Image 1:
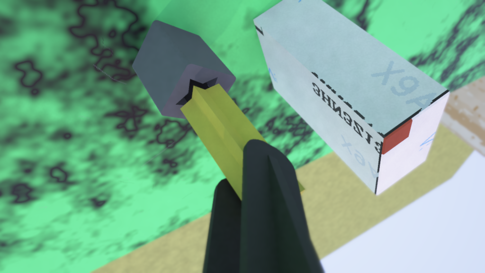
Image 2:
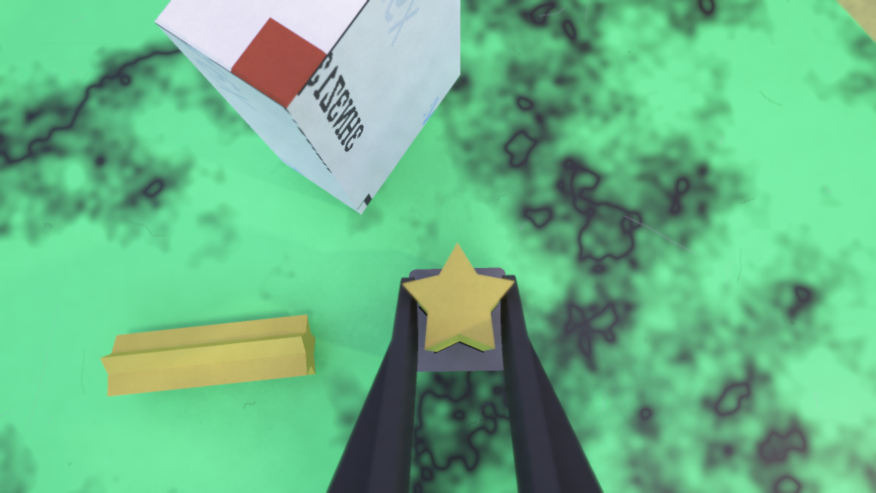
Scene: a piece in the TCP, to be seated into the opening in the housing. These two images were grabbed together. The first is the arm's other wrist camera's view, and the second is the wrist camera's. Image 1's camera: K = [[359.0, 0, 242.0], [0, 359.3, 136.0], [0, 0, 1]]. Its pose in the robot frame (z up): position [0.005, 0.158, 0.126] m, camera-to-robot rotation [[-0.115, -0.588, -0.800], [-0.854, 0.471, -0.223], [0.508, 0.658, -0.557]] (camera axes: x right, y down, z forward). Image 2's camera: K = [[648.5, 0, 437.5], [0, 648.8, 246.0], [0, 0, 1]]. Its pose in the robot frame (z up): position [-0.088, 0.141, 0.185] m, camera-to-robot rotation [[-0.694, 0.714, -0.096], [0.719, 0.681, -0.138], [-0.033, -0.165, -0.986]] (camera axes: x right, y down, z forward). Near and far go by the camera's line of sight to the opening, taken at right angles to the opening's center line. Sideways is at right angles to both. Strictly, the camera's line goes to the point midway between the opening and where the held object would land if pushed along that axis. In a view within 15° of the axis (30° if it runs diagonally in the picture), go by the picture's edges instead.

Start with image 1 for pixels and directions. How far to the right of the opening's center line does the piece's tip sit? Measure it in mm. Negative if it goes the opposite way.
-0.4
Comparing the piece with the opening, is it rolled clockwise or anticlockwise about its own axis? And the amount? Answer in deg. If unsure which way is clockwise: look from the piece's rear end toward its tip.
0 degrees
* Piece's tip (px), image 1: [202, 100]
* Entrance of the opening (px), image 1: [199, 95]
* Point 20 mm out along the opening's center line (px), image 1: [225, 129]
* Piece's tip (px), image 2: [459, 319]
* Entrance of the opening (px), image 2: [458, 319]
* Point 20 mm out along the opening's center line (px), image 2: [457, 313]
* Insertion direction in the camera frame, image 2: [0.03, 0.16, 0.99]
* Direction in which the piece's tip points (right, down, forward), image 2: [0.03, 0.16, 0.99]
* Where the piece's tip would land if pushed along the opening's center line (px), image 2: [459, 320]
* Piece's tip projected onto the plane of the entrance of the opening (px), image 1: [198, 96]
